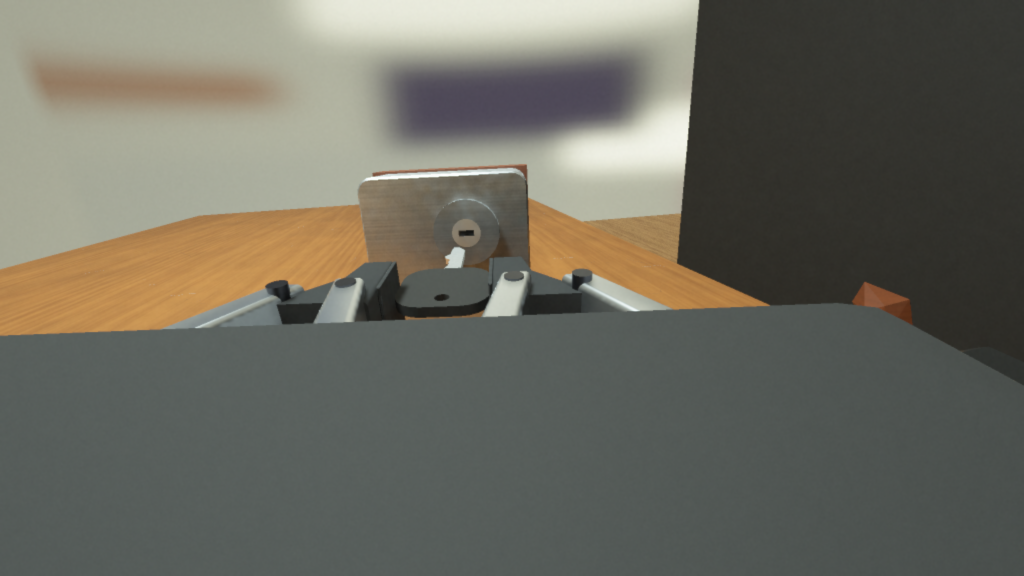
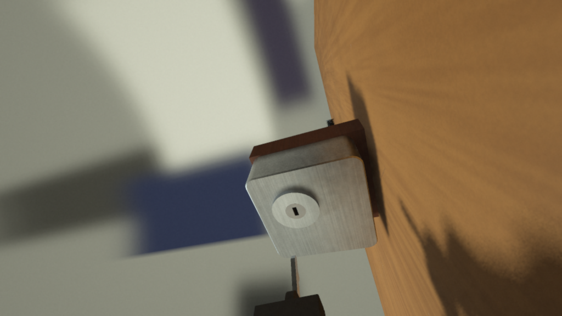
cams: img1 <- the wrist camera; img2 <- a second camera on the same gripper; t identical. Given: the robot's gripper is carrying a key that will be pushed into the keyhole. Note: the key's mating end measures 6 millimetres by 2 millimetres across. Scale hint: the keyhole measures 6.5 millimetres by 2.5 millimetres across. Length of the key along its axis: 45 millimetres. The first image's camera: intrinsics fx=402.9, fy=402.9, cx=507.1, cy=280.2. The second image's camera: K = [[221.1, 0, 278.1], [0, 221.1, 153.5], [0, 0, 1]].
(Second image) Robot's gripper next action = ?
Tilt the key's tail end 5° to the left and 3° further from the camera, pivoting on its tip. Then slide it straight in.
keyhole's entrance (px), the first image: (466, 233)
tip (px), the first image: (457, 250)
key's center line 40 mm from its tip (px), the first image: (442, 302)
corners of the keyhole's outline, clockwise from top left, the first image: (458, 230), (473, 229), (474, 235), (458, 236)
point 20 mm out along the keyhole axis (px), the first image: (460, 243)
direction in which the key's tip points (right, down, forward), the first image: [-0.02, -0.41, 0.91]
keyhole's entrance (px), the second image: (295, 211)
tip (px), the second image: (294, 256)
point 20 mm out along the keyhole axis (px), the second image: (294, 239)
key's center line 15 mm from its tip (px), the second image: (296, 288)
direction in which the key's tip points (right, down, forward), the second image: [0.00, -0.44, 0.90]
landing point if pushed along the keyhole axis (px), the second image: (295, 211)
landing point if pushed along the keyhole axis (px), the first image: (466, 233)
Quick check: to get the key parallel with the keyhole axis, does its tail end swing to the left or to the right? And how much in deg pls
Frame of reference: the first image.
left, 2°
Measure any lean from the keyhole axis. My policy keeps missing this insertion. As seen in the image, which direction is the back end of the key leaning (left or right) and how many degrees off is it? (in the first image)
Right, 2 degrees
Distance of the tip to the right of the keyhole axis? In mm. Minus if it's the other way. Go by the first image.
0
